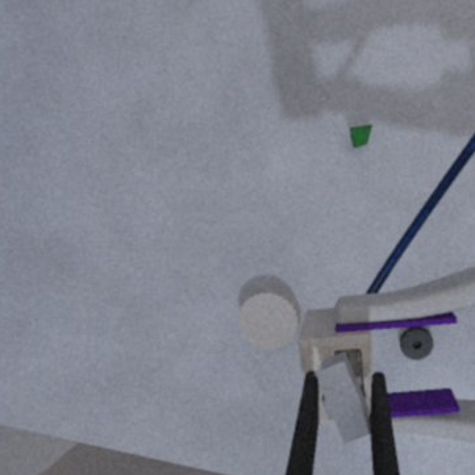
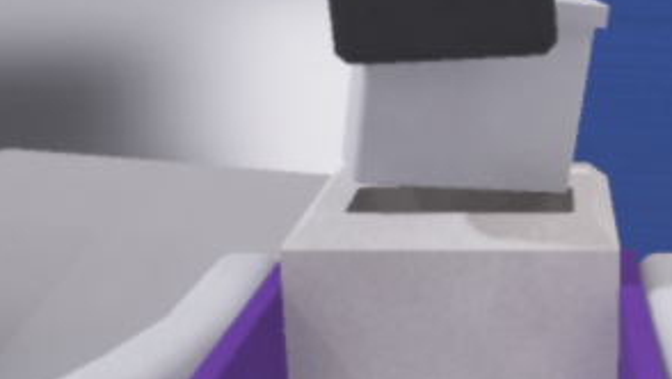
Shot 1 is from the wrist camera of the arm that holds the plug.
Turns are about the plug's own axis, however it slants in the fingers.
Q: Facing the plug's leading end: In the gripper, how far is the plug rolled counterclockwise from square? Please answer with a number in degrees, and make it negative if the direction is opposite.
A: -23.5

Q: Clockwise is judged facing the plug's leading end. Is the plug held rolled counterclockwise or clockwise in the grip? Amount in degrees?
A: clockwise, 23.5 degrees

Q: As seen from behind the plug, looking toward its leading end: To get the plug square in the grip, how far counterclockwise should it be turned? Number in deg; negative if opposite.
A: -23.5

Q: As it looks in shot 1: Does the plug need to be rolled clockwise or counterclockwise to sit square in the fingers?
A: clockwise
